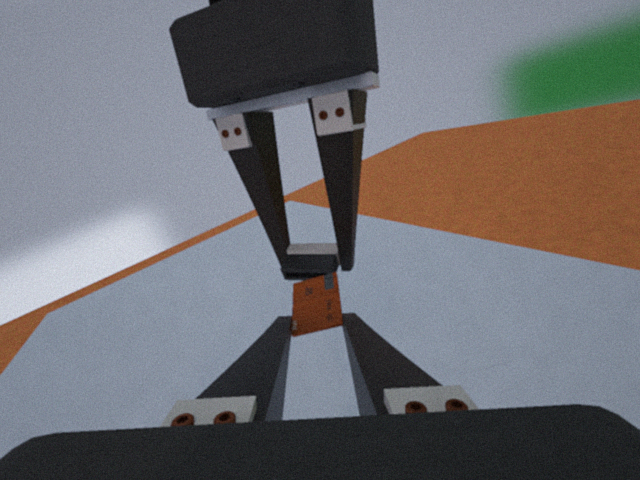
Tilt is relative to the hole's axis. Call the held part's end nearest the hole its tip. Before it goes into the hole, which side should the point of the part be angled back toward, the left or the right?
It should be angled back toward the right.

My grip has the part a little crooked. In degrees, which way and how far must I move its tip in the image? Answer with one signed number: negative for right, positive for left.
-18°

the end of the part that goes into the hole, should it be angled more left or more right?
right

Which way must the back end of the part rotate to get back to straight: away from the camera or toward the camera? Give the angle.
Away from the camera, 8°

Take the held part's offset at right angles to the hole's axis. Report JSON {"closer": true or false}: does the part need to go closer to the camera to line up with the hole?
{"closer": false}

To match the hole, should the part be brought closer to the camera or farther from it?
Farther

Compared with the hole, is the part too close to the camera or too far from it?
Too close

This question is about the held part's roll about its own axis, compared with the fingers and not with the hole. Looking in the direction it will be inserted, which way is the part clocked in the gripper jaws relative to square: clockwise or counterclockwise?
Counterclockwise

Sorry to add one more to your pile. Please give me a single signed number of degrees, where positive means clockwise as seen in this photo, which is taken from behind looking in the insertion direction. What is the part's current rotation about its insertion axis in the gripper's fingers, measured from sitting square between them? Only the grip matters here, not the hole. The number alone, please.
-17

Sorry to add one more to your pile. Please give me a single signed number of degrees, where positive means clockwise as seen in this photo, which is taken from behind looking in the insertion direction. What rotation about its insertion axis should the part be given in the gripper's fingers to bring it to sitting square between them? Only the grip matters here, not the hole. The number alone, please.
17

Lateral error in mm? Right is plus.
5 mm
